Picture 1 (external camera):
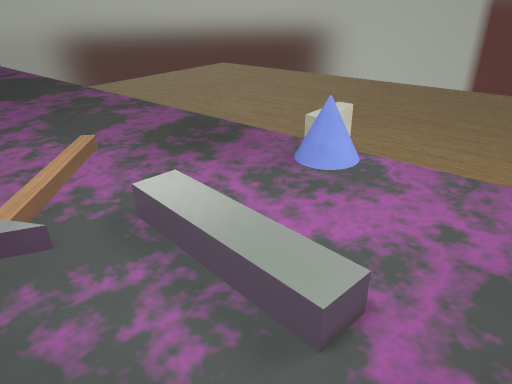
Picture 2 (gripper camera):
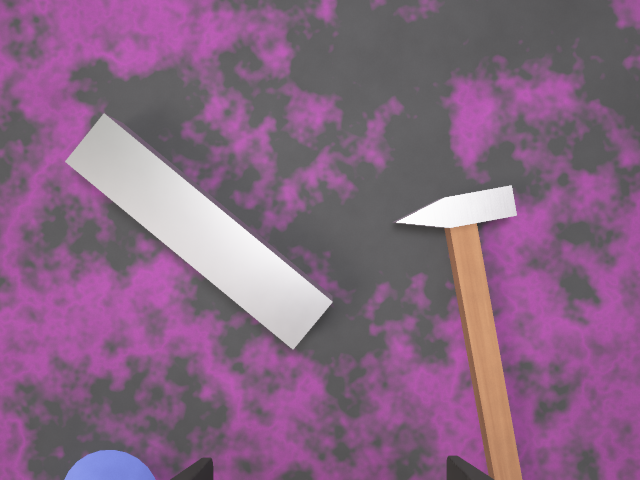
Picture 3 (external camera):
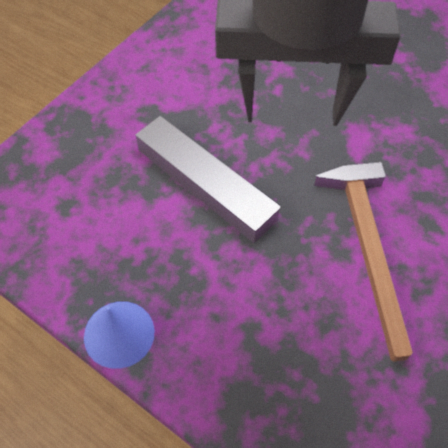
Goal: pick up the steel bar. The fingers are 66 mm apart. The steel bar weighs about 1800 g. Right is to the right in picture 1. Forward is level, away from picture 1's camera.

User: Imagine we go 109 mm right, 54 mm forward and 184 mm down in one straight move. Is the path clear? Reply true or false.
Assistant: true
